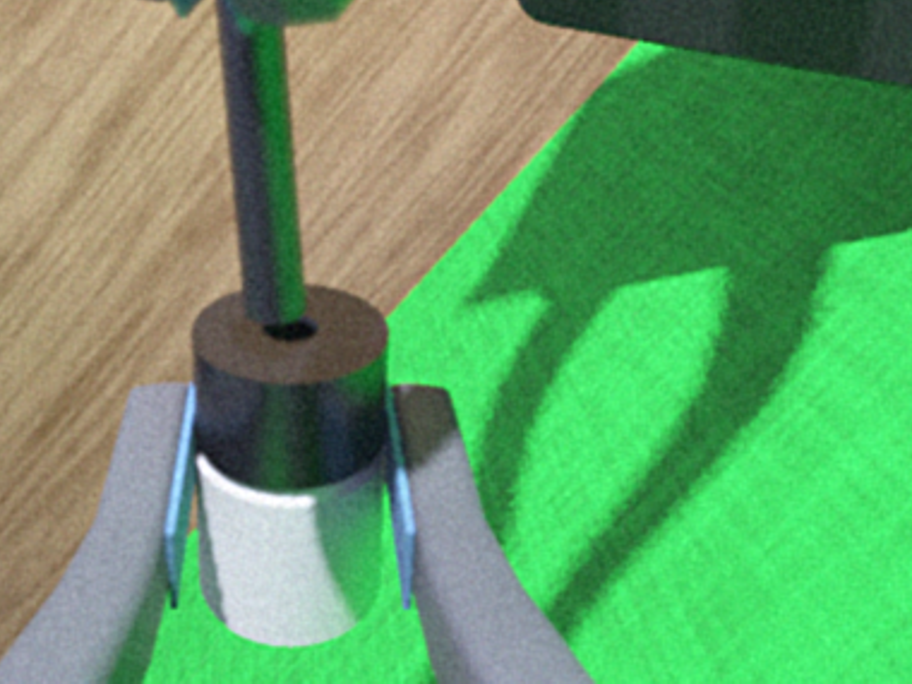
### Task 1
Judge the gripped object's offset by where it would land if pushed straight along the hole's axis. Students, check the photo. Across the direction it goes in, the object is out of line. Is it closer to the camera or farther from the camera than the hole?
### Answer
Closer

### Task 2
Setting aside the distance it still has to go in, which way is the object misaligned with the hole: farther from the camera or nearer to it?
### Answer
Nearer

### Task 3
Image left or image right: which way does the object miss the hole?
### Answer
Image left

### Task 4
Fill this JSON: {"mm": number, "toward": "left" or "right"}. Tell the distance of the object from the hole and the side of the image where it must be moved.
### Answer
{"mm": 1, "toward": "right"}

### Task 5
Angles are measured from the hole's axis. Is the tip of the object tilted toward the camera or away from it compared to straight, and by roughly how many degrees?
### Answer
Toward the camera, 4°

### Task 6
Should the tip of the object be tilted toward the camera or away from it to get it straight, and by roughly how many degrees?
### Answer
Away from the camera, 4°

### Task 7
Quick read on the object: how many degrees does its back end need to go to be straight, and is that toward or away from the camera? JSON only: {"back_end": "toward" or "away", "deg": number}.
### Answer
{"back_end": "toward", "deg": 4}

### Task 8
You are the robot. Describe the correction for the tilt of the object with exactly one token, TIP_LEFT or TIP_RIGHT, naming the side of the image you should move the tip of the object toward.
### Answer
TIP_LEFT
